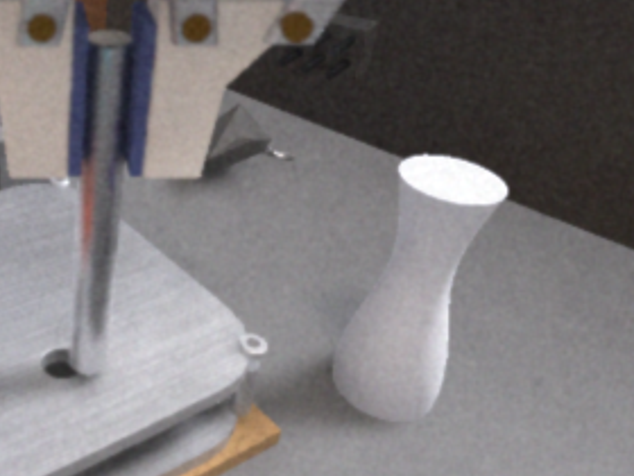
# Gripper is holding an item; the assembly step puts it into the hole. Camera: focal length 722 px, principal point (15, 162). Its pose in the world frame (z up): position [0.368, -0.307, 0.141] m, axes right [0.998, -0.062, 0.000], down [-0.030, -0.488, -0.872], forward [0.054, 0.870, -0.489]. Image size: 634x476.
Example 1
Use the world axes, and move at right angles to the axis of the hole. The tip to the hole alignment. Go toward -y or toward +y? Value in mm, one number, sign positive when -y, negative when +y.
-2.9

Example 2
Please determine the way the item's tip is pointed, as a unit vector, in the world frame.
[0.00, 0.00, -1.00]

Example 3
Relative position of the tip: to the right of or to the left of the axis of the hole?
right

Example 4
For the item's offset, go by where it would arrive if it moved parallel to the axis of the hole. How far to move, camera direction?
1.9 mm away from the camera.

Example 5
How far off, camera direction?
1.9 mm too close to the camera.
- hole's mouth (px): (62, 362)
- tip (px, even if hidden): (88, 362)
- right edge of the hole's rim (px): (82, 364)
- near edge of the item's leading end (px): (87, 374)
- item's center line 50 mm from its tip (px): (102, 153)
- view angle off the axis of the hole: 45°
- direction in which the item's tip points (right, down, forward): [0.00, 0.87, 0.49]

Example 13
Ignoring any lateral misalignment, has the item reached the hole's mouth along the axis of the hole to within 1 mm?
no
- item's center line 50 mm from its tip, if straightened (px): (102, 153)
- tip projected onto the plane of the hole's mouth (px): (87, 371)
